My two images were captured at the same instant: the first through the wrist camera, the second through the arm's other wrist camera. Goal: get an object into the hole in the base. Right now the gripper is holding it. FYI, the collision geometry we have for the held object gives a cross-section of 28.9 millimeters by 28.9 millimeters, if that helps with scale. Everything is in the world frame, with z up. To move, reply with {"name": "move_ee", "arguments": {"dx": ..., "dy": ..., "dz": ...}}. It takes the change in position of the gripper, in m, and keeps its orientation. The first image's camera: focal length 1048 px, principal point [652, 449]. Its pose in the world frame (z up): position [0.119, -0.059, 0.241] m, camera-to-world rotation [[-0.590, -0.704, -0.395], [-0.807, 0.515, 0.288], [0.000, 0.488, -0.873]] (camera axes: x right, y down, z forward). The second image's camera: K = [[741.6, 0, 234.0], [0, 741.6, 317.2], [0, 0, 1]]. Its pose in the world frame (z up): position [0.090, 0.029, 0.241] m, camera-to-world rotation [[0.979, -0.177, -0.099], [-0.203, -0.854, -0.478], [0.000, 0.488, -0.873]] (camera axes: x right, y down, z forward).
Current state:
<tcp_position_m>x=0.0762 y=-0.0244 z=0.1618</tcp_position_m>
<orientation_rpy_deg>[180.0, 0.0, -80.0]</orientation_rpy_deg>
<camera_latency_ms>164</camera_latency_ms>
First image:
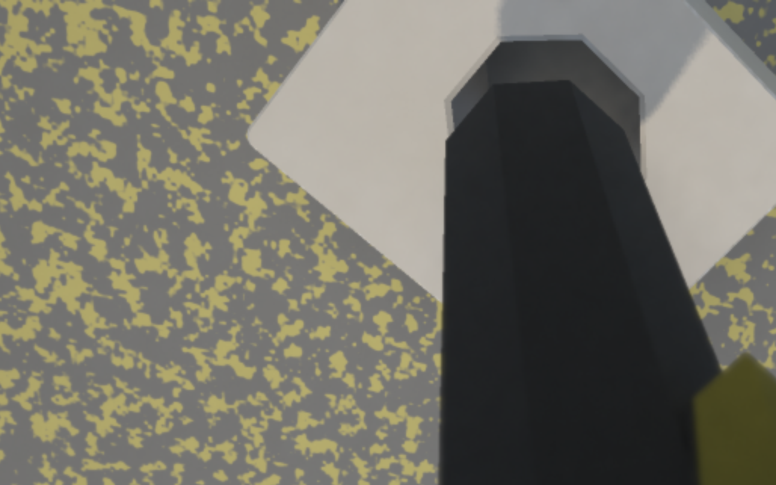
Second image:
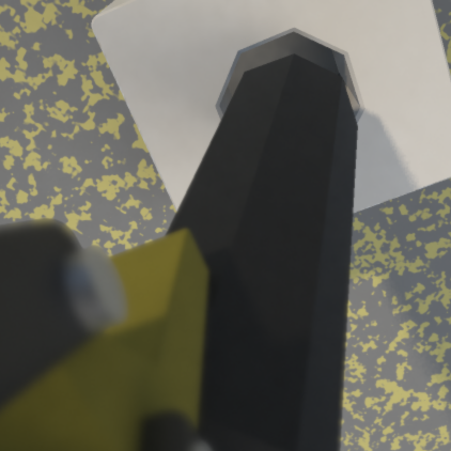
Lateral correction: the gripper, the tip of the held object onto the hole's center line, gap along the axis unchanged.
{"name": "move_ee", "arguments": {"dx": 0.0007, "dy": -0.0009, "dz": 0.0000}}
